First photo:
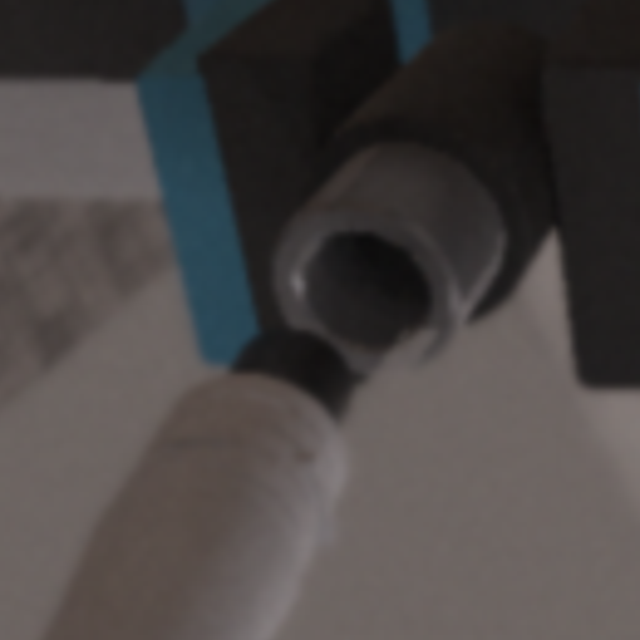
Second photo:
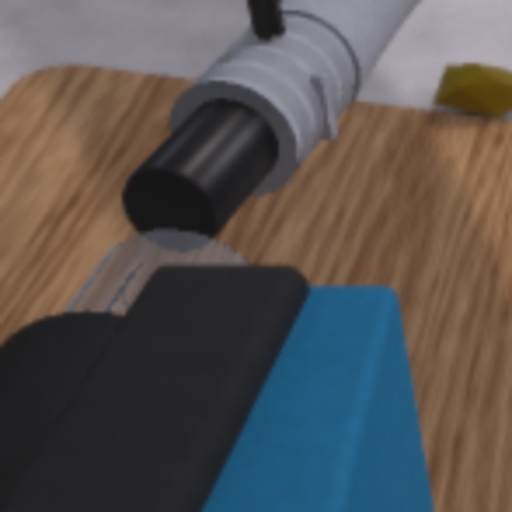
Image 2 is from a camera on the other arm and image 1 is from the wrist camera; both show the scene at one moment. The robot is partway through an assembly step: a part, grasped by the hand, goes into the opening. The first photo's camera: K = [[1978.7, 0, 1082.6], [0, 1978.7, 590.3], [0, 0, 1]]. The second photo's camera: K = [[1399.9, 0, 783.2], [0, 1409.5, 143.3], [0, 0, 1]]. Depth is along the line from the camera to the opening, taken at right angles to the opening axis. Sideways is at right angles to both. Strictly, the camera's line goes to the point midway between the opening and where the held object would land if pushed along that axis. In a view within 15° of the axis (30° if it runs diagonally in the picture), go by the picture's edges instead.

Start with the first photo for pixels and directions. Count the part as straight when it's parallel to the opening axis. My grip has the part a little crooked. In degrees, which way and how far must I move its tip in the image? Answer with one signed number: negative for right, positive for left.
-5°
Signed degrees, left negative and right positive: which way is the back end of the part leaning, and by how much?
+5°
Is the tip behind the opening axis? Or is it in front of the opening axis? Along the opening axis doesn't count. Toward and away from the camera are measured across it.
behind
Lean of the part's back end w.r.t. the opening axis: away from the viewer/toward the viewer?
toward
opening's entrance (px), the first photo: (363, 292)
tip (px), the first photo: (295, 378)
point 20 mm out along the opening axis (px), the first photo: (226, 463)
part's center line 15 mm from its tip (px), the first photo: (222, 515)
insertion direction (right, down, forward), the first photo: [0.01, -0.53, 0.85]
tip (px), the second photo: (168, 211)
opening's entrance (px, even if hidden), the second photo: (188, 300)
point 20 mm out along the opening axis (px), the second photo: (292, 129)
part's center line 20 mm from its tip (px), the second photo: (304, 62)
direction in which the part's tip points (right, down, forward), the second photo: [-0.11, 0.50, -0.86]
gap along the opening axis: 5 mm
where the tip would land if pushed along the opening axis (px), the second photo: (134, 260)
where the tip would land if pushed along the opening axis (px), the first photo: (328, 337)
